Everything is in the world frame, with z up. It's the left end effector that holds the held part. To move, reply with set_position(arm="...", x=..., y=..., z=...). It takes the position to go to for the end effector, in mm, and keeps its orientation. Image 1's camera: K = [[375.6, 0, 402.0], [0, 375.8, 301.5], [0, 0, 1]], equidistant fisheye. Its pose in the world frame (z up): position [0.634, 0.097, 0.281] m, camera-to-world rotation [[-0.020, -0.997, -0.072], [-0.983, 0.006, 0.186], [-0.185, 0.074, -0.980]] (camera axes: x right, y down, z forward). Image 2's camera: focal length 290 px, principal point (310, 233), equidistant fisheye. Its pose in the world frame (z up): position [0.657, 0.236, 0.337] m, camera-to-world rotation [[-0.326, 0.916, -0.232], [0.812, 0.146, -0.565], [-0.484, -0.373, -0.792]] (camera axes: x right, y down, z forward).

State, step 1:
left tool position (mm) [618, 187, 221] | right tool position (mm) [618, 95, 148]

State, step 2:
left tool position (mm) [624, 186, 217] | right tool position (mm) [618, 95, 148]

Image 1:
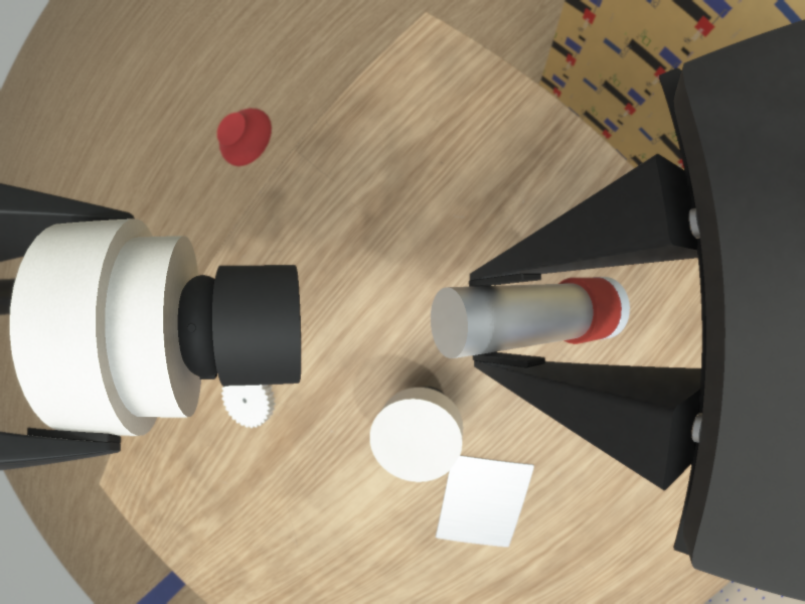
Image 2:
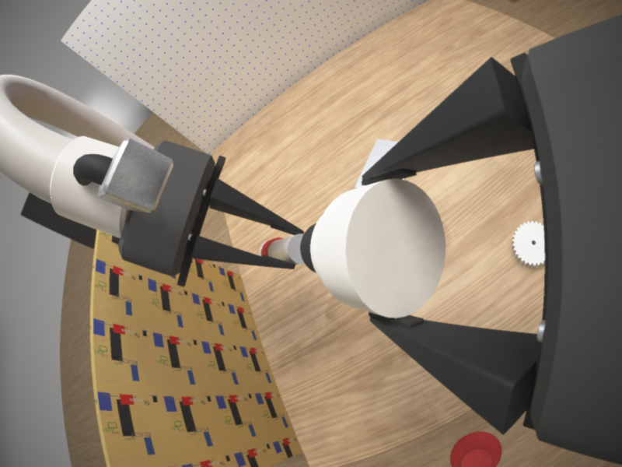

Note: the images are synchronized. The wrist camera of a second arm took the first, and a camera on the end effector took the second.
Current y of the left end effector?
186
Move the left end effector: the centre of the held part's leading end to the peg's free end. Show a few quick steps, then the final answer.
Now at [624, 186, 217]
Move by [-4, -39, -32]
x: 624 - 4 = 620
y: 186 - 39 = 147
z: 217 - 32 = 185
Final answer: set_position(arm="left", x=620, y=147, z=185)
